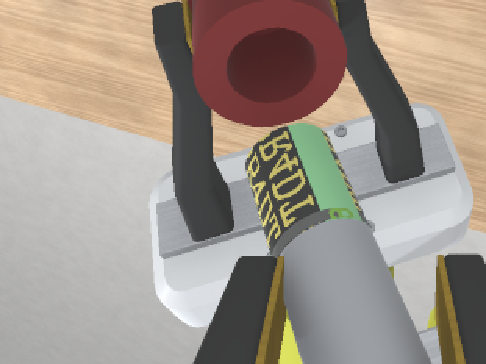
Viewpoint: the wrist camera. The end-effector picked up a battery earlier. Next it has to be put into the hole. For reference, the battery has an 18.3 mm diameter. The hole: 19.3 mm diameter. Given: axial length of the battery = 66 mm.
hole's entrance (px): [272, 66]
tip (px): [288, 155]
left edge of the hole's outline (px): [227, 76]
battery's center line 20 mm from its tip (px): [317, 233]
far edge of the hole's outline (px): [279, 101]
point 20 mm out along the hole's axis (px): [284, 127]
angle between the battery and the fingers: 30°
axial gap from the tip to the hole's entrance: 0.0118 m
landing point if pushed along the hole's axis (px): [281, 119]

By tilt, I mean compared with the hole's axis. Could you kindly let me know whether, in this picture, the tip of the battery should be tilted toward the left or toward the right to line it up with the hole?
The tip should be tilted toward the right.

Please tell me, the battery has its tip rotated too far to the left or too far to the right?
Too far to the left.

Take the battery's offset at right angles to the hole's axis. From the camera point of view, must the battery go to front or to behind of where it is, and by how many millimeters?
To front, 14.8 mm

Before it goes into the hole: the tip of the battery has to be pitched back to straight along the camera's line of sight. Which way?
Away from the lens

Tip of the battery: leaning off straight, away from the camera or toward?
Toward
